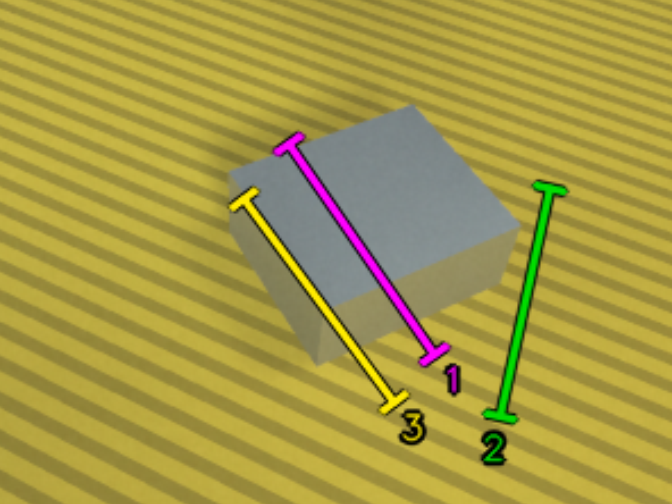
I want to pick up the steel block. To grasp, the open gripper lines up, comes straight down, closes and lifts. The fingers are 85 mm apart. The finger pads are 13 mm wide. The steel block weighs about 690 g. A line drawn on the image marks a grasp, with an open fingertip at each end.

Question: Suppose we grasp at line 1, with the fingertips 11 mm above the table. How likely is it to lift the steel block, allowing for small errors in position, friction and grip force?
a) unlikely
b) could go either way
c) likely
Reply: c
